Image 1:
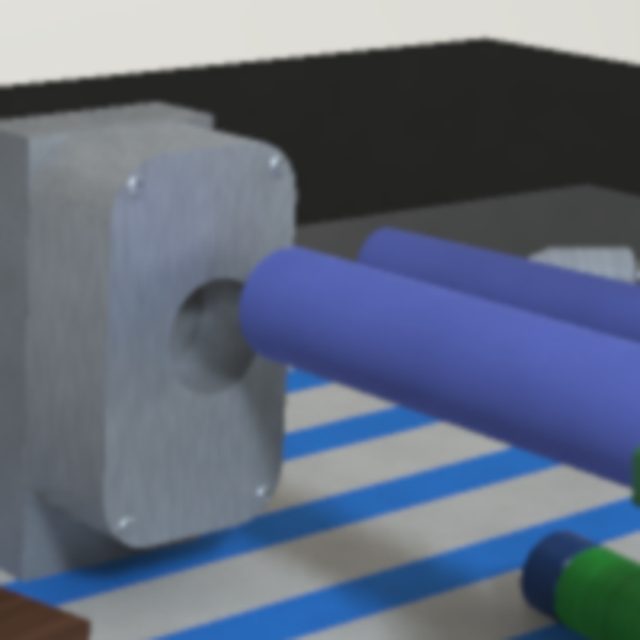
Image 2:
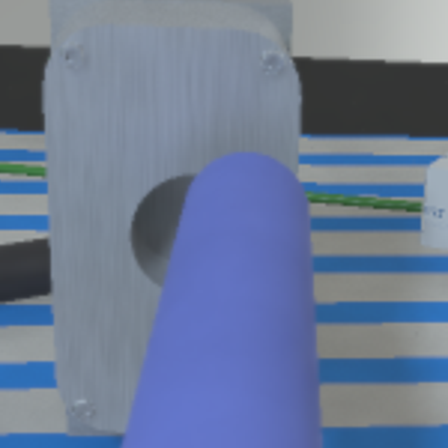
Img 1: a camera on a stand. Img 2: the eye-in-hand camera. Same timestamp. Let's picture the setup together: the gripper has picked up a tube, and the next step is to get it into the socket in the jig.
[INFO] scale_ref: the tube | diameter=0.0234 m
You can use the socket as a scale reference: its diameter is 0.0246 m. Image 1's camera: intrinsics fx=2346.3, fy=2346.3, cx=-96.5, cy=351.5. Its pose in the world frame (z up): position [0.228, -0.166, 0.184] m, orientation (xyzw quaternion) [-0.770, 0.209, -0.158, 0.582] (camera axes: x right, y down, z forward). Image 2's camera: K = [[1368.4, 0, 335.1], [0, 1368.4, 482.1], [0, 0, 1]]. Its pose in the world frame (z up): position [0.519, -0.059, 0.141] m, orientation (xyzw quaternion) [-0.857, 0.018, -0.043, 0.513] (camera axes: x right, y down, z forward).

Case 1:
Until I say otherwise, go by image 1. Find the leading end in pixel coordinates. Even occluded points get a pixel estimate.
(286, 304)
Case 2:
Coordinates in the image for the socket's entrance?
(215, 336)
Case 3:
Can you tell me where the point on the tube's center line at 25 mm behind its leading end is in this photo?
(365, 329)
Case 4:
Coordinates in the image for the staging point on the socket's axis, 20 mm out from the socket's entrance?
(281, 359)
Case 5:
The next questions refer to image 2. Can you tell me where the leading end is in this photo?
(247, 215)
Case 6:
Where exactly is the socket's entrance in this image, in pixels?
(194, 236)
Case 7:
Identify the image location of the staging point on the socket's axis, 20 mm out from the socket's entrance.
(196, 271)
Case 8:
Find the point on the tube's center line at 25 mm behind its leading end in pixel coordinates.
(243, 254)
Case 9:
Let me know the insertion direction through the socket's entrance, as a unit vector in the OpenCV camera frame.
[-0.11, -0.47, 0.87]
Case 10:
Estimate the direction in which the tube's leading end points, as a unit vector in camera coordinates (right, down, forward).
[-0.03, -0.44, 0.90]
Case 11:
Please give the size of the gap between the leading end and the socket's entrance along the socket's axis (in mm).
10
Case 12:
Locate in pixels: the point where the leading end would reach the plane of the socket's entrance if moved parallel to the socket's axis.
(244, 199)
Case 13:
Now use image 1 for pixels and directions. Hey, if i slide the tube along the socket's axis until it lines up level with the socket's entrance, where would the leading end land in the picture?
(253, 293)
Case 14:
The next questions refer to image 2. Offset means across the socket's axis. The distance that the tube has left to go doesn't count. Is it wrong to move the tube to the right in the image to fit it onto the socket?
Yes
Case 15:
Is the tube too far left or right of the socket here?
right
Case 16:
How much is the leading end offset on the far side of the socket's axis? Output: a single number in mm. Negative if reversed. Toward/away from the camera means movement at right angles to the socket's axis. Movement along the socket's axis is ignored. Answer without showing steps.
-6
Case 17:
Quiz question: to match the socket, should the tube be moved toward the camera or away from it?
Away from it
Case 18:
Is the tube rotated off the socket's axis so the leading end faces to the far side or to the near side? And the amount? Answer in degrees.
2° to the far side
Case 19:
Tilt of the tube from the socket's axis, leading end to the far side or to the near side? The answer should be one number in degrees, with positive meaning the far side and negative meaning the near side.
+2
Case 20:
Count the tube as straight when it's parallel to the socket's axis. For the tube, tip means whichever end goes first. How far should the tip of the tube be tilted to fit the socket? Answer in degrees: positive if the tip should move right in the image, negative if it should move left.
-4°
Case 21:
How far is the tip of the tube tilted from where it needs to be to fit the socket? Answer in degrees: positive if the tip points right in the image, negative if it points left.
+4°
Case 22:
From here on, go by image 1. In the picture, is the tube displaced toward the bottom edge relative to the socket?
No
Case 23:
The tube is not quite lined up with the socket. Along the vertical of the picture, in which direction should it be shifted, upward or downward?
Downward
